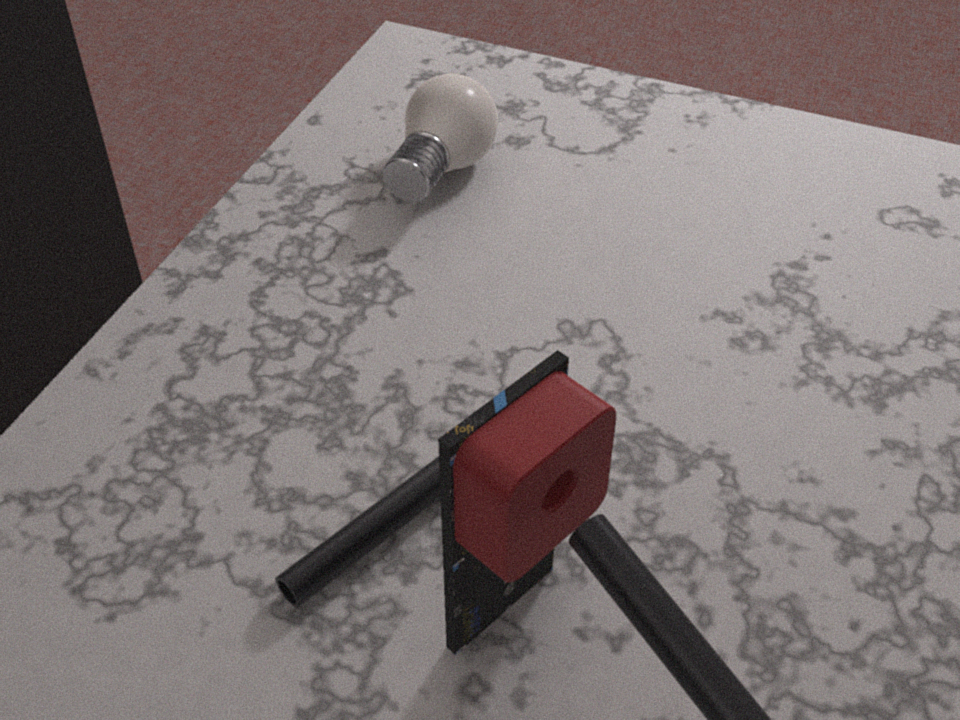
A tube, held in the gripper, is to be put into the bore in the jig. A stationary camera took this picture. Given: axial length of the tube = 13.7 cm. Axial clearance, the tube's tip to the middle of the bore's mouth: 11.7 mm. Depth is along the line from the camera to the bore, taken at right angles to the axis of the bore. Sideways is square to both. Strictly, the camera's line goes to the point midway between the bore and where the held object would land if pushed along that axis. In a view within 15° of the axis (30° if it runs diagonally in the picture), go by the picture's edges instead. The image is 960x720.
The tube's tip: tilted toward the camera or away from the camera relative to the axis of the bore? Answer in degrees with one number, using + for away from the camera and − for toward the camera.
0
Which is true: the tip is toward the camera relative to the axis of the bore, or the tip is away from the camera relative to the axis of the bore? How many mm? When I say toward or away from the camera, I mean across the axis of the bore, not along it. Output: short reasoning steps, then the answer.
Tip at [586, 529], bore at [560, 491]
Gap along the axis ≈ 11.7 mm
Pushed straight in, it lands at [558, 507]
Its miss has a component of 7.9 px away from the camera
Scale that way ≈ 1.26 px/mm
Offset = 7.9 / 1.26 = 6.3 mm
=> Away, 6.3 mm
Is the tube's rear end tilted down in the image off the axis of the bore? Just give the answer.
Yes
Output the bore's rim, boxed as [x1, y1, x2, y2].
[544, 471, 576, 511]
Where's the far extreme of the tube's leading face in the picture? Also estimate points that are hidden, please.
[593, 534]
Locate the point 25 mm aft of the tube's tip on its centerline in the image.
[638, 593]
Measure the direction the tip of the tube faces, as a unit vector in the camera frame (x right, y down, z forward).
[-0.55, -0.67, 0.49]
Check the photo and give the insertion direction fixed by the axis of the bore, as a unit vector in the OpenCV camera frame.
[-0.71, -0.50, 0.49]
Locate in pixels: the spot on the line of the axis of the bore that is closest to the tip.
[589, 513]
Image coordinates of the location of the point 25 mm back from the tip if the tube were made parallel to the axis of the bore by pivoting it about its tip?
[651, 579]
